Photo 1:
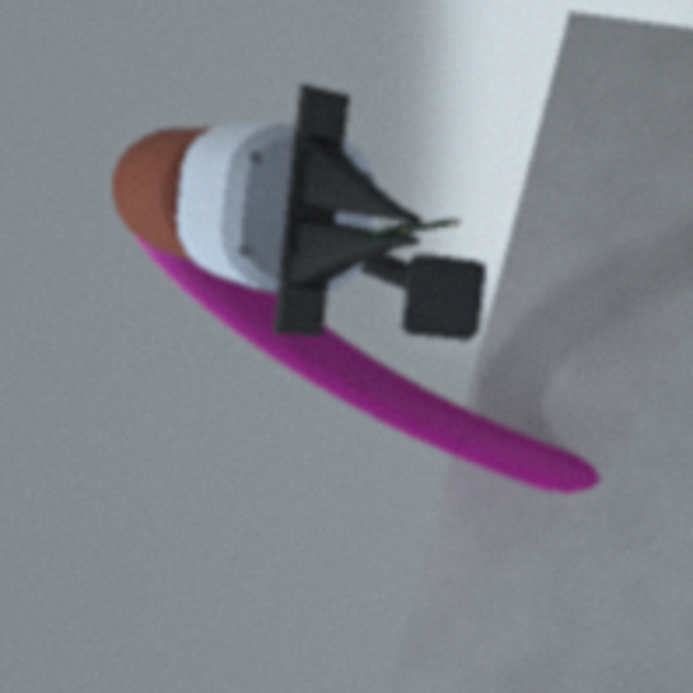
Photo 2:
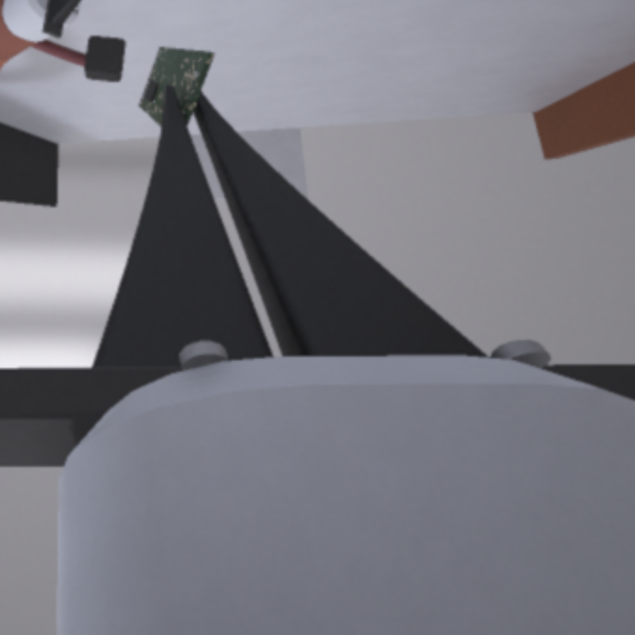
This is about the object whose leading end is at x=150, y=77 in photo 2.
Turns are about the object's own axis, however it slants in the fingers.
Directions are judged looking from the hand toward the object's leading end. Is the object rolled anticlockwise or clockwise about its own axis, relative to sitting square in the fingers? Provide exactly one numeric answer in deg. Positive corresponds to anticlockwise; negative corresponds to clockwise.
-19
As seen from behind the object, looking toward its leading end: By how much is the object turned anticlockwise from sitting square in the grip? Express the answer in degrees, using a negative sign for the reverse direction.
-19
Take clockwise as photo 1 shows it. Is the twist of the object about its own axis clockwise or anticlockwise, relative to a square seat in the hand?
Anticlockwise
